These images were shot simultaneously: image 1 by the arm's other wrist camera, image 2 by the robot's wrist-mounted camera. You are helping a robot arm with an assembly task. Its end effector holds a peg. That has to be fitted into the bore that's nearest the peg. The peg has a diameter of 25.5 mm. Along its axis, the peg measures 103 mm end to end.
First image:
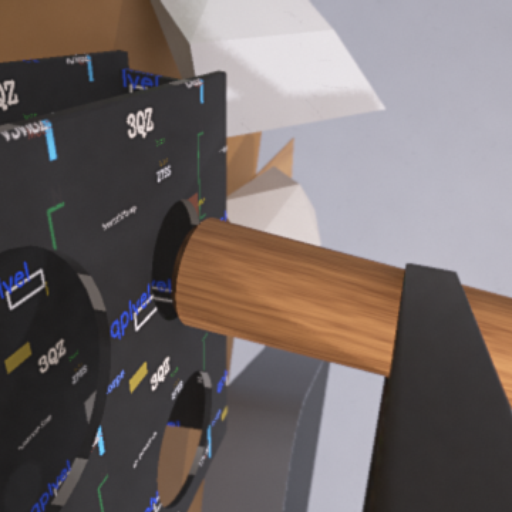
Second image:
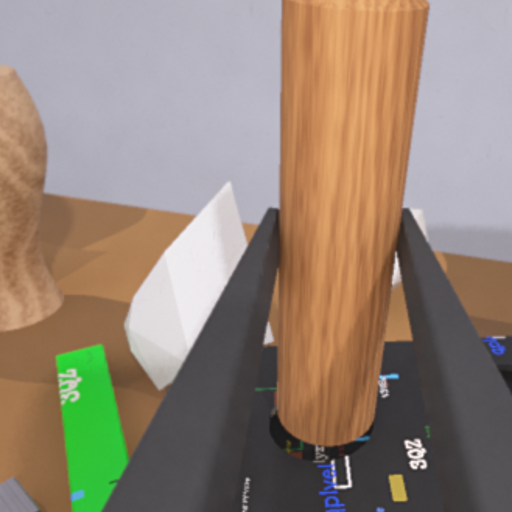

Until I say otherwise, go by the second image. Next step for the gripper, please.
Tilt the peg's rear end 3 degrees to the left and 4 degrees away from the viewer, pivoting on its tip. Shift the peg 1 mm to the left. Then slide it straight in.

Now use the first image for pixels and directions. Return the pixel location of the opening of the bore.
(179, 260)

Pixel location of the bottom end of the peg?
(193, 269)

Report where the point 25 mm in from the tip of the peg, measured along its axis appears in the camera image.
(299, 297)

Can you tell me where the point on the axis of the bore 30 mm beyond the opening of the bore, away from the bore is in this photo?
(308, 284)

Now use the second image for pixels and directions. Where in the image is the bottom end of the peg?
(325, 411)

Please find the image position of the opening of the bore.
(321, 420)

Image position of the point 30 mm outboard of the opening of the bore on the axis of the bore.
(319, 327)

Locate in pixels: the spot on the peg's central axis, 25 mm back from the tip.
(331, 338)

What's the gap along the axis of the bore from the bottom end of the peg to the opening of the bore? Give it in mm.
4 mm

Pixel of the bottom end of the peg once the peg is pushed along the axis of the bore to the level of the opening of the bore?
(325, 422)

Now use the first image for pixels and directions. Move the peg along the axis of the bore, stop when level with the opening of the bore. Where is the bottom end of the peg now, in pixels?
(177, 267)

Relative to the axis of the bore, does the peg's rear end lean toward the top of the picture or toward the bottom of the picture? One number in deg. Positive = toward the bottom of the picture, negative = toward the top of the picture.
+5

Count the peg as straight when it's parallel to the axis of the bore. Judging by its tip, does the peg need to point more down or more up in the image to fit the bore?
down
